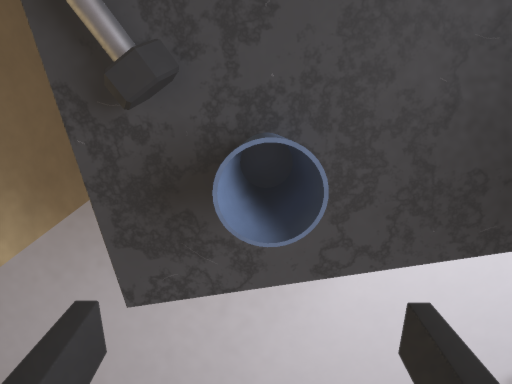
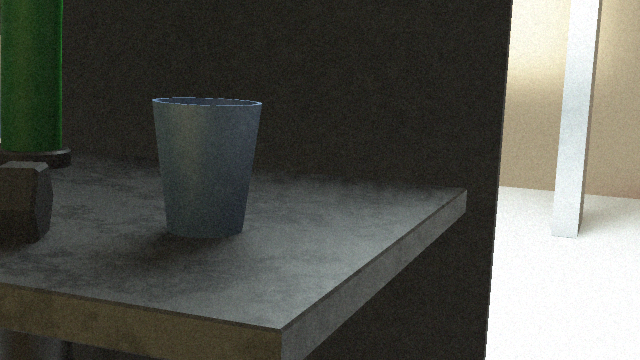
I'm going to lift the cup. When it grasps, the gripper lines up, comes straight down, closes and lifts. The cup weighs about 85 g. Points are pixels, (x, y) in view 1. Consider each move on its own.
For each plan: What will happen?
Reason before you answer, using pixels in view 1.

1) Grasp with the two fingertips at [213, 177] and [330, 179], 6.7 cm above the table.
Way in: clear.
The fingers overlap it by 3.7 cm from their tips.
Width at the pads: 8.6 cm
Once gripped, the pads press on it head-on.
Weight: about 85 g
Center of mass: [267, 175], 0.2 cm horizontally from the middle of where it's gripped
The pads can hold that.
Answer: It's held firmly, and lifts cleanly.

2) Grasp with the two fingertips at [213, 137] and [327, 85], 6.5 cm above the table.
Way in: clear.
The fingers overlap it by 4.0 cm from their tips.
They only catch its edge, so the first finger pushes it aside.
Answer: A finger catches its edge, and pushes it aside.

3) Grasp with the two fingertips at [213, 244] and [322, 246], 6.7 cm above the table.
Way in: clear.
Between the pads: nothing. They close 0.8 cm to the side of it.
Answer: The fingers miss it, and close on air.

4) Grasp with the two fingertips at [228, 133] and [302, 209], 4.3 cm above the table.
Way in: clear.
The fingers overlap it by 6.2 cm from their tips.
Width at the pads: 8.7 cm
Once gripped, the pads press on it head-on.
Weight: about 85 g
Center of mass: [267, 175], 0.1 cm horizontally from the middle of where it's gripped
The pads can hold that.
Answer: It's held firmly, and lifts cleanly.

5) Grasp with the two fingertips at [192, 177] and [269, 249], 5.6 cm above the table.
Way in: clear.
The fingers overlap it by 4.9 cm from their tips.
They only catch its edge, so the first finger pushes it aside.
Answer: A finger catches its edge, and pushes it aside.
